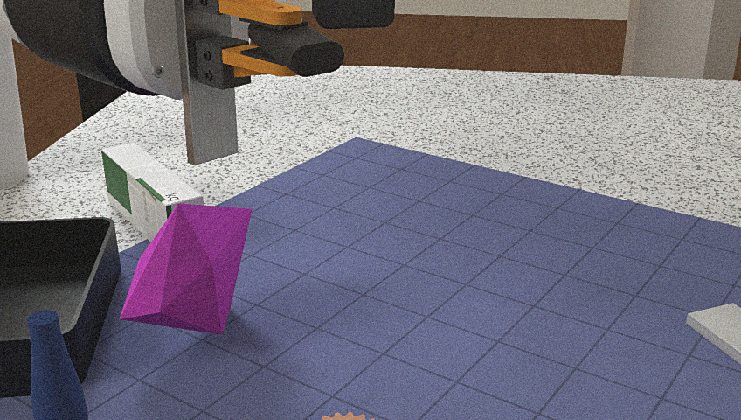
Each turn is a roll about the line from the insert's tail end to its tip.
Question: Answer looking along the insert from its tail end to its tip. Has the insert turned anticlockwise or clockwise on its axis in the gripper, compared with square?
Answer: clockwise
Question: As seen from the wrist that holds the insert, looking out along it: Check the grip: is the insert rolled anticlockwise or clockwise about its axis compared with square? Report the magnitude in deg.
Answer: 4.7 degrees clockwise
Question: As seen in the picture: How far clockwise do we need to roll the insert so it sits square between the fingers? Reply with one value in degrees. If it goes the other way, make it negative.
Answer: 4.7
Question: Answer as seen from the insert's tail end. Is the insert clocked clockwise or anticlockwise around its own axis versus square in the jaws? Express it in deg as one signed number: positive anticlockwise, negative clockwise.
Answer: -4.7
